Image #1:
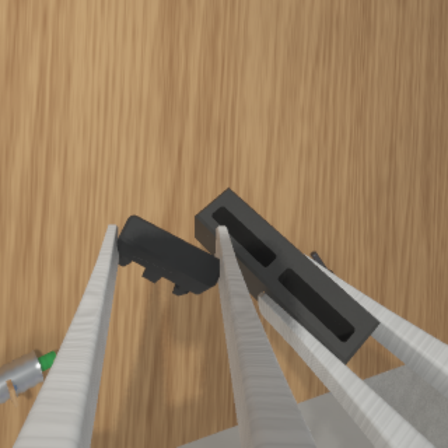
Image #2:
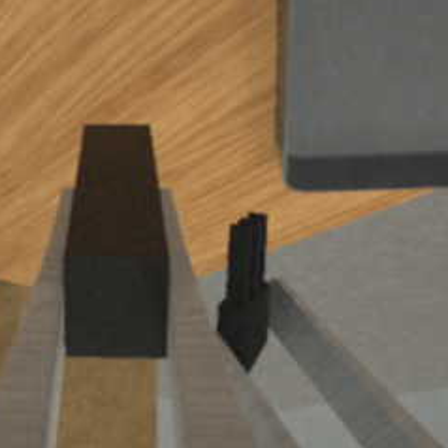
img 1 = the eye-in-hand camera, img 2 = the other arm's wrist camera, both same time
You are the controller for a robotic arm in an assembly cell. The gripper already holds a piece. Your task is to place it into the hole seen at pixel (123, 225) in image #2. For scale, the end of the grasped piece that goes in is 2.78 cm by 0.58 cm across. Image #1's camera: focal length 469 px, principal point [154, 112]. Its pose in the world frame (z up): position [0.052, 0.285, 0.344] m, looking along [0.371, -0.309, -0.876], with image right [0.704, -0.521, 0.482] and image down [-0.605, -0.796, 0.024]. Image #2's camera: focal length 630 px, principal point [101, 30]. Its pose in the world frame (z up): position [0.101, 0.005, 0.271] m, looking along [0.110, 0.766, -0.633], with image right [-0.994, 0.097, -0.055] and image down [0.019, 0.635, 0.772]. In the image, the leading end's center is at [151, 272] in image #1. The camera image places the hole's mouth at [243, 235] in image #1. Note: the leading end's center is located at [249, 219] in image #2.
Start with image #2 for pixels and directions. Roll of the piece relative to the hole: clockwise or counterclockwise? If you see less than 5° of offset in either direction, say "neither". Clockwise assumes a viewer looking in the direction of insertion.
counterclockwise
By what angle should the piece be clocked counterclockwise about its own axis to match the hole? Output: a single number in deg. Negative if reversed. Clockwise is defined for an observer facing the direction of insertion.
-25
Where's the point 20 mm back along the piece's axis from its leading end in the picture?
[245, 289]
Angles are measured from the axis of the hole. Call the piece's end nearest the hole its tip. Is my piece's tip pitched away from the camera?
Yes.
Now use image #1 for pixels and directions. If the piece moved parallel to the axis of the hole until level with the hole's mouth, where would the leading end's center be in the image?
[152, 276]
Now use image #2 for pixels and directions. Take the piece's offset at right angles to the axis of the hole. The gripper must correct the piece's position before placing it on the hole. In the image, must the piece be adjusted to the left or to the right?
To the left
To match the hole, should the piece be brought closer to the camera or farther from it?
Closer
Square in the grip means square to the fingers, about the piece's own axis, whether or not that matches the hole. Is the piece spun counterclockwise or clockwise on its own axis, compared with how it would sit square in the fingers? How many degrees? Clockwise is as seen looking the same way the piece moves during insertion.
clockwise, 24°
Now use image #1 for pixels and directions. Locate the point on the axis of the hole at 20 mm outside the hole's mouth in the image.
[247, 211]
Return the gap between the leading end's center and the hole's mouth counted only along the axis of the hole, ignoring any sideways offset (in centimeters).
0.4 cm
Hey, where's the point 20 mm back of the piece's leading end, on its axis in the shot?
[161, 262]
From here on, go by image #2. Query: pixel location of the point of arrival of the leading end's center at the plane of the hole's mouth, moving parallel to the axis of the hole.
[250, 207]
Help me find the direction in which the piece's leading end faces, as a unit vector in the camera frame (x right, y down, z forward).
[0.07, -0.99, 0.08]
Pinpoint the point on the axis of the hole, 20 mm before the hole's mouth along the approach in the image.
[123, 290]
